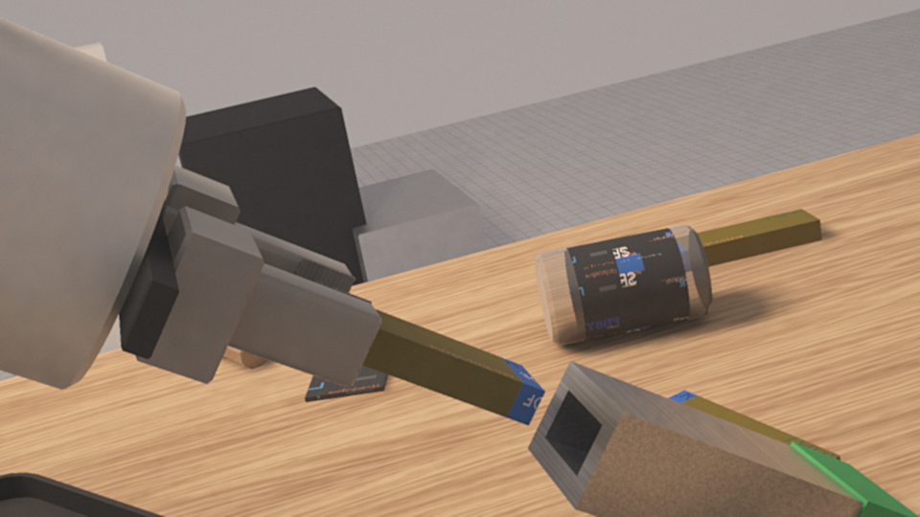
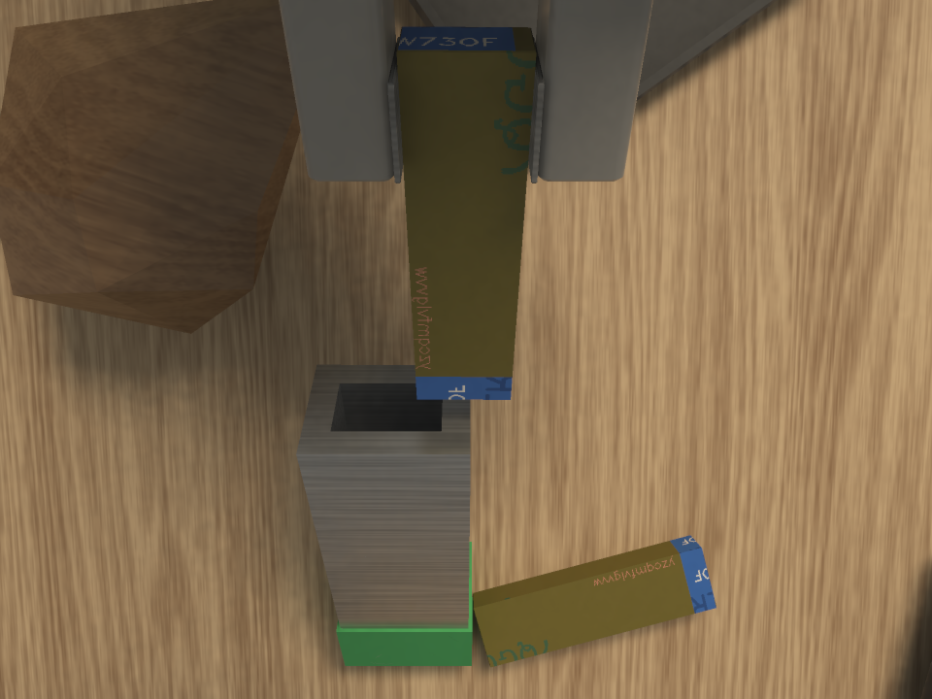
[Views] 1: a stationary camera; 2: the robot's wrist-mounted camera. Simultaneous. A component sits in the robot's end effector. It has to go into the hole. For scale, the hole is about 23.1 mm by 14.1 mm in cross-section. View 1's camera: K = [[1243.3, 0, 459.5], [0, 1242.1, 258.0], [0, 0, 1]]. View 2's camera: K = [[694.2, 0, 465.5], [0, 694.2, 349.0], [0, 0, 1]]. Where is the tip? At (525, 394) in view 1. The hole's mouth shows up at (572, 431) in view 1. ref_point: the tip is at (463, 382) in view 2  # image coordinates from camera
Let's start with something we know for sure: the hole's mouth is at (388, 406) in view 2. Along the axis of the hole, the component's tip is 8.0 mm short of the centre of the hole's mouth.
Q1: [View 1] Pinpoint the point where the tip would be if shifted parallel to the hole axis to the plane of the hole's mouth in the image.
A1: (551, 404)

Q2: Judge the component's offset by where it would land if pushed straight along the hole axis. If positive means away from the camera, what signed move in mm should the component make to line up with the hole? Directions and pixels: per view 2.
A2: +2 mm

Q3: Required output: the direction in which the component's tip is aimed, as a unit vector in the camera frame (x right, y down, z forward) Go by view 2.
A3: [-0.01, 0.74, 0.68]

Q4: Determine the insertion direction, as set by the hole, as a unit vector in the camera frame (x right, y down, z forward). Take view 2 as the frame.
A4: [0.00, 0.74, 0.67]

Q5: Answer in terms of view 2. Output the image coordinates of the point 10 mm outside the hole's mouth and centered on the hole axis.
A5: (385, 373)

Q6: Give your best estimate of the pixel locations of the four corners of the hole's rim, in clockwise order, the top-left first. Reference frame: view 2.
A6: (339, 383), (443, 383), (441, 431), (330, 431)

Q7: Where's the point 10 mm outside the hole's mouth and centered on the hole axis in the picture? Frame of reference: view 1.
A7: (538, 419)

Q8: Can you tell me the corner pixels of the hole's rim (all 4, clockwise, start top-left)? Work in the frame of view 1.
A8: (568, 389), (602, 425), (576, 476), (544, 437)

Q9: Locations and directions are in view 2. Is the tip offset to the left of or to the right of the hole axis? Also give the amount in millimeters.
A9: right, 16 mm

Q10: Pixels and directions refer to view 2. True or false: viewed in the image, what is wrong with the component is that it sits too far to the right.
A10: True

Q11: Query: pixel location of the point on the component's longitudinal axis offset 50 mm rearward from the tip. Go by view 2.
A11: (465, 160)

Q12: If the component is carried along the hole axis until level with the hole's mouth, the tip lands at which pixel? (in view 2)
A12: (463, 409)

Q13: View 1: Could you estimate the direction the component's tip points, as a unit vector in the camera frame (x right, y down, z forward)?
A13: [0.87, 0.36, 0.35]

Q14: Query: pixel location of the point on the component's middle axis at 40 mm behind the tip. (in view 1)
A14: (388, 343)

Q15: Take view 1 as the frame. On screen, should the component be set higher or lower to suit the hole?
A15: lower
